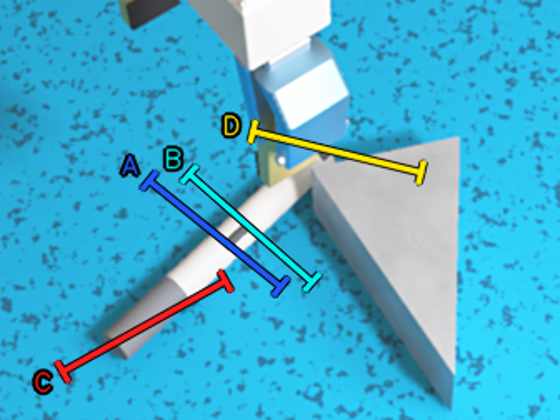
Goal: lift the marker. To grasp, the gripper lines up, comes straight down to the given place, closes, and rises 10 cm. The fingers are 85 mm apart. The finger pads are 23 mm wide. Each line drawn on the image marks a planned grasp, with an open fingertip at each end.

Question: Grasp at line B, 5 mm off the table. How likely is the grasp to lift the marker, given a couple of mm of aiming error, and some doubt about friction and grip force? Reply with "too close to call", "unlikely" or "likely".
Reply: likely
